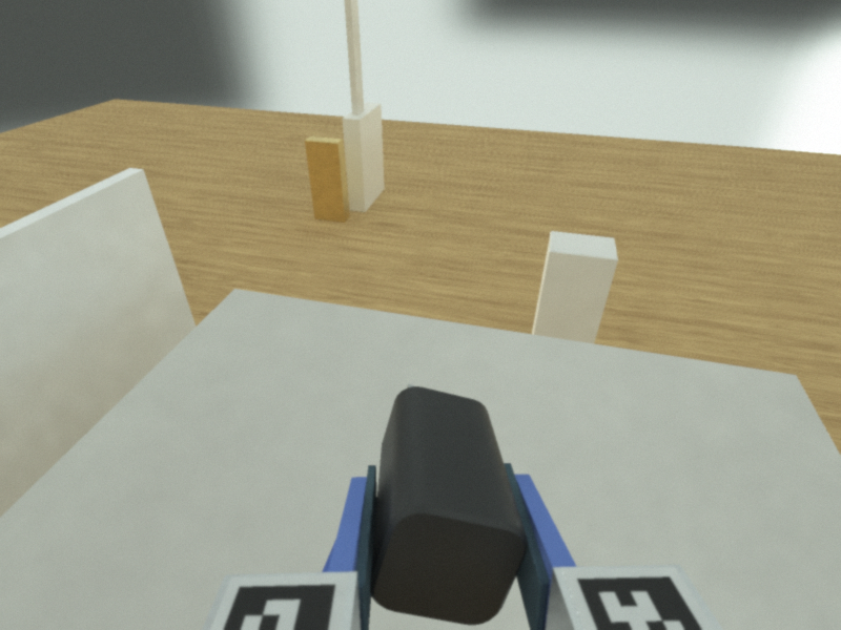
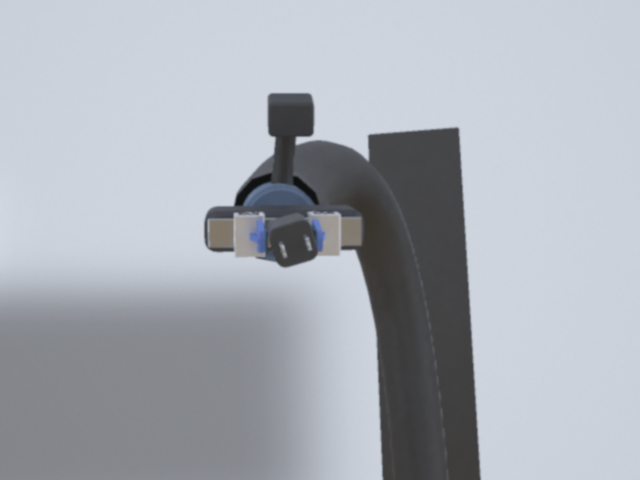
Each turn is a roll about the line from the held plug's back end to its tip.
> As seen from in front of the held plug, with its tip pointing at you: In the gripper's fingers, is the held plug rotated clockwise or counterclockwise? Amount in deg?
Counterclockwise, 16°

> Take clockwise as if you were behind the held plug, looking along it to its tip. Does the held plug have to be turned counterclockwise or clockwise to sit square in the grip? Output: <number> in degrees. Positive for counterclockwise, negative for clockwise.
+16

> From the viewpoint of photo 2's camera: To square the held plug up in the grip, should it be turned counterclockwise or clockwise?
Clockwise
